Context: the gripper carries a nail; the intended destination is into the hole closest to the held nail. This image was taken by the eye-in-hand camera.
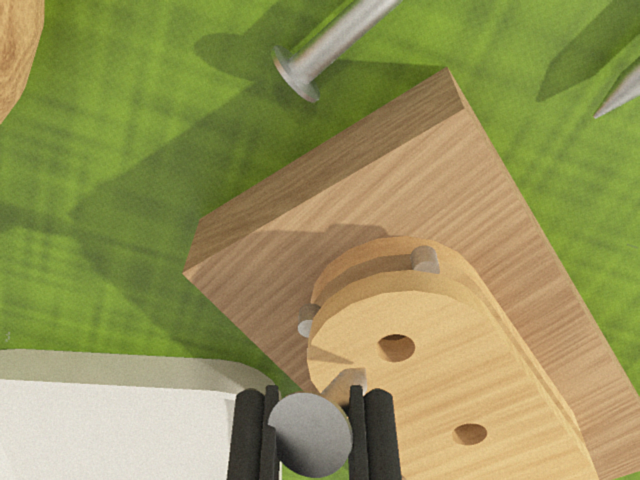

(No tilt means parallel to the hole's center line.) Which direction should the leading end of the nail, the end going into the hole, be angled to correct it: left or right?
left
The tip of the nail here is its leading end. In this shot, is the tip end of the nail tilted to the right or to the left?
It's tilted to the right.
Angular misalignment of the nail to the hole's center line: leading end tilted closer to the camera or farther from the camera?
farther
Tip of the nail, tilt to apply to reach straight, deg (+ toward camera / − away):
31°
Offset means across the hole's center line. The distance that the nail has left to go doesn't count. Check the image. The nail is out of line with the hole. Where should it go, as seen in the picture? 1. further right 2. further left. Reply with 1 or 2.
1
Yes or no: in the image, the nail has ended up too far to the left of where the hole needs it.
Yes
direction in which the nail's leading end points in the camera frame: [0.33, -0.11, 0.94]
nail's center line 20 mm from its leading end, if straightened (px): (367, 457)
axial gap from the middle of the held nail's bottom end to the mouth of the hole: 1.4 mm
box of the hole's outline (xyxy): [375, 334, 415, 362]
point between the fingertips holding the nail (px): (314, 408)
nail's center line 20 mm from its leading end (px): (333, 405)
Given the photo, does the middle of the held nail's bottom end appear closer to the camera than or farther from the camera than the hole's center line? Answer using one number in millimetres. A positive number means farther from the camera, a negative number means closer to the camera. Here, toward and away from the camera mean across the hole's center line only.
3.8
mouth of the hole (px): (395, 348)
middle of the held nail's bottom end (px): (363, 369)
